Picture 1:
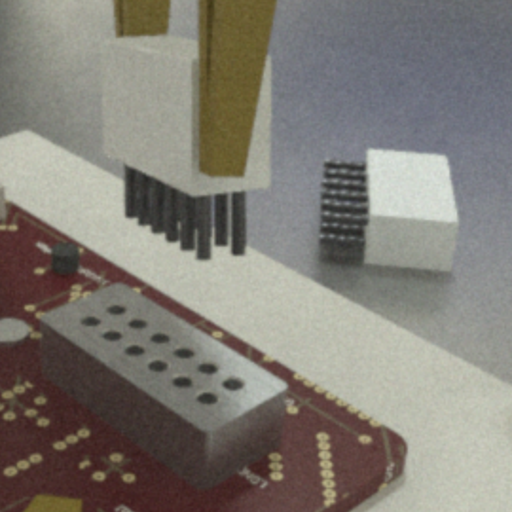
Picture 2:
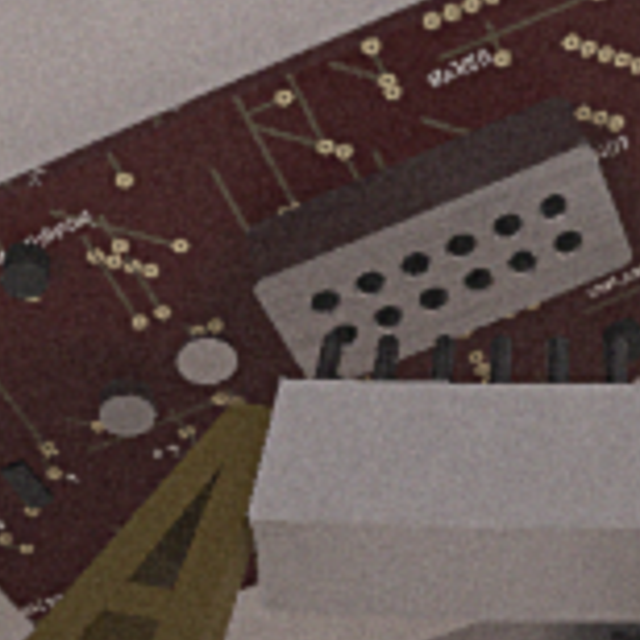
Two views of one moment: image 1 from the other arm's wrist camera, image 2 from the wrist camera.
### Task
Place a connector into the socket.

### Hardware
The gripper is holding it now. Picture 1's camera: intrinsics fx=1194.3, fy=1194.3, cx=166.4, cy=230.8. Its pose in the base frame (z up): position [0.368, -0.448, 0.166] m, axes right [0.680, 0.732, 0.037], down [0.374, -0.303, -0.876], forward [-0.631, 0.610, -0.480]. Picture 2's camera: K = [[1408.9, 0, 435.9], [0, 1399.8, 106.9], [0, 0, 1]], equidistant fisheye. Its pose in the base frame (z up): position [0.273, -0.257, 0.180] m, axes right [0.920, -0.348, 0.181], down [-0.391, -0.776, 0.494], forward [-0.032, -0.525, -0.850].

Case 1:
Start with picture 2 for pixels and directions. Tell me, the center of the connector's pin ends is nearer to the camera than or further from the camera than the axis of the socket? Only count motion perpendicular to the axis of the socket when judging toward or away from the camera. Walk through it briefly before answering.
Picture 2: leading end at (473,365), socket at (447,273)
Picture 1: leading end at (181,234), socket at (159,350)
Let g be the gap along the axis, d the offset away from picture 2's camera, and s the offset to the right in picture 2
s ≈ -0.3 mm
In picture 2 it looks 8.8 mm out along the axis: 0.62 g + 0.78 d = 8.8
In picture 1 it looks 16.5 mm out along the axis: 0.83 g - 0.34 d - 0.45 s = 16.5
Solving: g = 18.4 mm, d = -3.3 mm
=> nearer

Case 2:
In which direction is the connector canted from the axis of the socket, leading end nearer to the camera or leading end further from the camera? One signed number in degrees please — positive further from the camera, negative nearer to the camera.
6

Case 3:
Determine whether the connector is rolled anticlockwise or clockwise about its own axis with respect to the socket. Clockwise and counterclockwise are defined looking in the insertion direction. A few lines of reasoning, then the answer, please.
Across its leading end, its midline runs from (335,362) to (612,367)
Matched to the socket, that would run from (345,398) to (606,330)
So it's rolled about 19° clockwise
=> clockwise

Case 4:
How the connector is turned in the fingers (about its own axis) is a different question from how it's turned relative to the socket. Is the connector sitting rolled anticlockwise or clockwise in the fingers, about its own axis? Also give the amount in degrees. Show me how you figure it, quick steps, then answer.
Across its leading end, its midline runs from (335,362) to (612,367)
Square in the fingers, that would run from (335,350) to (611,378)
So it's rolled about 6° anticlockwise
=> anticlockwise, 6°

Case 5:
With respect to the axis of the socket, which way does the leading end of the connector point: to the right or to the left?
right

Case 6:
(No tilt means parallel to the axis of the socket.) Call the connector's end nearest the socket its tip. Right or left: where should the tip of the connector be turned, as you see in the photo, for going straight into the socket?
left
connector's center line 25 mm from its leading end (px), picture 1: (179,57)
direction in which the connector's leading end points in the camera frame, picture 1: [0.01, 0.97, 0.25]
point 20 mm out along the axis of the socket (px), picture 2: (488,401)
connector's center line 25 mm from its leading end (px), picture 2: (459,561)
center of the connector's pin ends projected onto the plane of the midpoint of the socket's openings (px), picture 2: (436,250)
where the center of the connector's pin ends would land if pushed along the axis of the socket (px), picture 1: (176,342)

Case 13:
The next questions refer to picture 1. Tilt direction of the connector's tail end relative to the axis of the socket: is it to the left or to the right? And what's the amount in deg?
left, 3°

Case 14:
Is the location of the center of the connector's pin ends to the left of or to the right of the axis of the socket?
right

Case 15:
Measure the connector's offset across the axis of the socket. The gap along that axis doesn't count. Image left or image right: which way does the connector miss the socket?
Image right
